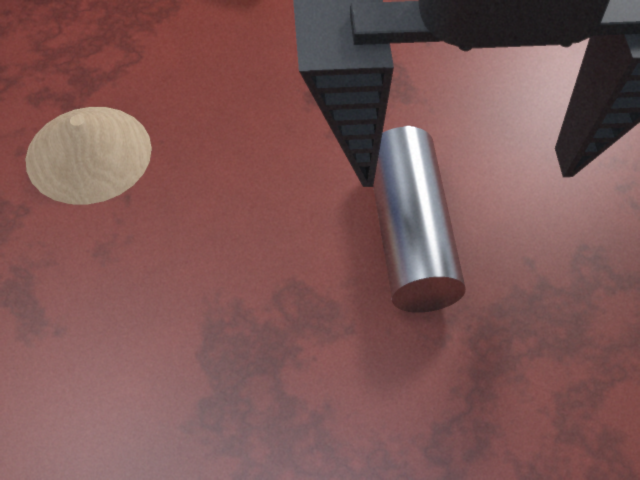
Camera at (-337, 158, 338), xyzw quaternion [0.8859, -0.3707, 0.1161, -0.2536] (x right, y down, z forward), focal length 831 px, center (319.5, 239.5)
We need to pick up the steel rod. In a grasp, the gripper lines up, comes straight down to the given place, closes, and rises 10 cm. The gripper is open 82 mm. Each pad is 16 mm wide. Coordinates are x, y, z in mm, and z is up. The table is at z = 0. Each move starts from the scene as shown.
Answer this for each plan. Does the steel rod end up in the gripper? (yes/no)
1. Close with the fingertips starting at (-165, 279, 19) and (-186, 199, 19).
no
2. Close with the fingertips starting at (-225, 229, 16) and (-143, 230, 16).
no
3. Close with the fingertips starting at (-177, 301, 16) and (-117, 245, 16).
yes
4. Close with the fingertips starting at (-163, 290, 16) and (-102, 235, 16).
yes
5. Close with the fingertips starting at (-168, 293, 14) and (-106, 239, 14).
yes
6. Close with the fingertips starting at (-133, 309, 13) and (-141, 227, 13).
no
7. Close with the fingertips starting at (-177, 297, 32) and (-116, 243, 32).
no
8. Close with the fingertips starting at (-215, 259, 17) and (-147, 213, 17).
no
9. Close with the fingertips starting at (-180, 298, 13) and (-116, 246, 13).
yes
